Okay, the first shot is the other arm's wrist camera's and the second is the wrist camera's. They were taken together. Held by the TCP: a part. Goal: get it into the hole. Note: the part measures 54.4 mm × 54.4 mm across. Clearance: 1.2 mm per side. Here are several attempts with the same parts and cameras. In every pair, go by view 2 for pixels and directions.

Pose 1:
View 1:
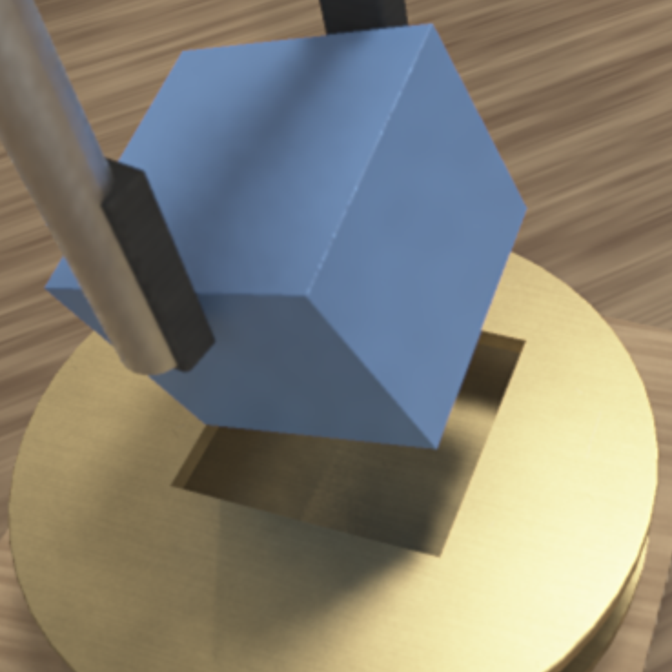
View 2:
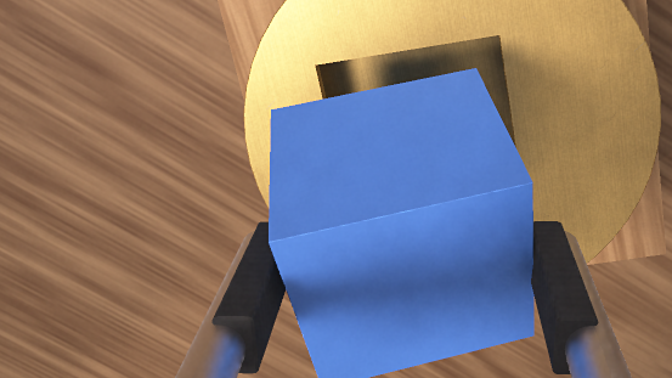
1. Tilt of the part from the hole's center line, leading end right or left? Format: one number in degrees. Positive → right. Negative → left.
-14

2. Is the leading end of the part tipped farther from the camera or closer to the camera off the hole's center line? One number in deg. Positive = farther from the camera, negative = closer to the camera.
-16

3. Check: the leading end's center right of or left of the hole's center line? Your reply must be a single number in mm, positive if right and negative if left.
-9.1

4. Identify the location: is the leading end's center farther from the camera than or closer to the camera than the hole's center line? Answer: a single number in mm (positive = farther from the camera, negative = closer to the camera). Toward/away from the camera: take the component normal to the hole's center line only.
1.7

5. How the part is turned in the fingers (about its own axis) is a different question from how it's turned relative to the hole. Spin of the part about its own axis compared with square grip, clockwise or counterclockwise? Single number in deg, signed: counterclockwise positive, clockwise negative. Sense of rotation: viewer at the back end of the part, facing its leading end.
6
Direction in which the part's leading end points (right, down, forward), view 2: [-0.19, -0.52, 0.83]

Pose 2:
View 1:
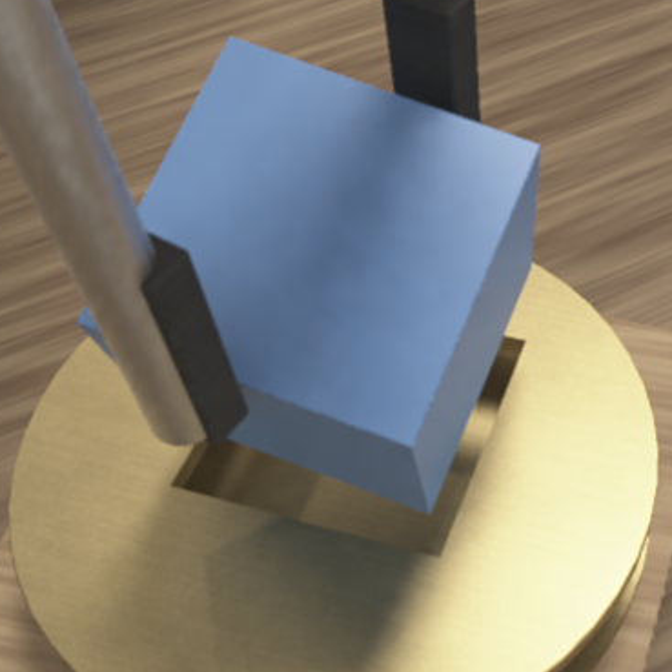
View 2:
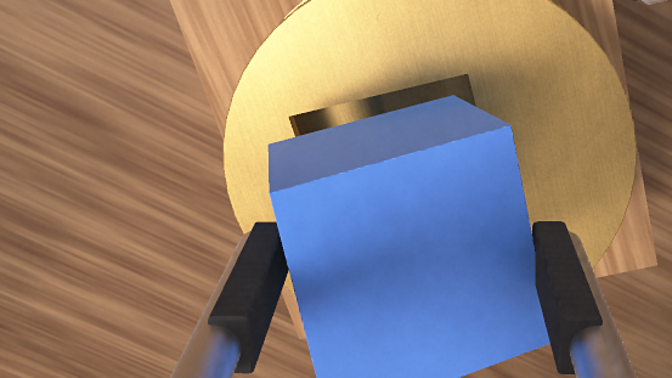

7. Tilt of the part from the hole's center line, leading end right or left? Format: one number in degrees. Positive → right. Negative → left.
-14

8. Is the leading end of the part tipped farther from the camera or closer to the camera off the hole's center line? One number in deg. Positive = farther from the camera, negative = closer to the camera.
13

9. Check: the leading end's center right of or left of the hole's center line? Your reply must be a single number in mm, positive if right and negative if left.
-4.0

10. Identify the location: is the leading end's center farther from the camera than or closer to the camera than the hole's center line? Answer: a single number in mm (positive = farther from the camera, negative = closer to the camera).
1.5

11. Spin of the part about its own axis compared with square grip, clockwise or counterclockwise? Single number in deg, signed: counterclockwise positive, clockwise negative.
12
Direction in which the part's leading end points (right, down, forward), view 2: [-0.24, -0.09, 0.97]
